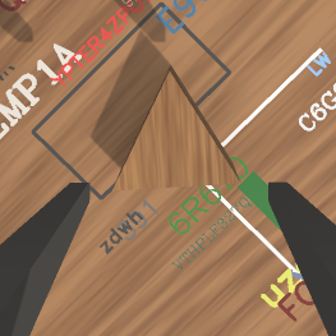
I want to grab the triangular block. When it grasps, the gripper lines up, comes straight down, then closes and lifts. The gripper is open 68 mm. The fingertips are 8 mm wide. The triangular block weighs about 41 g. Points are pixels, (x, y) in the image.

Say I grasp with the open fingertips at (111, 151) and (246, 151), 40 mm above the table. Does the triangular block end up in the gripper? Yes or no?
No
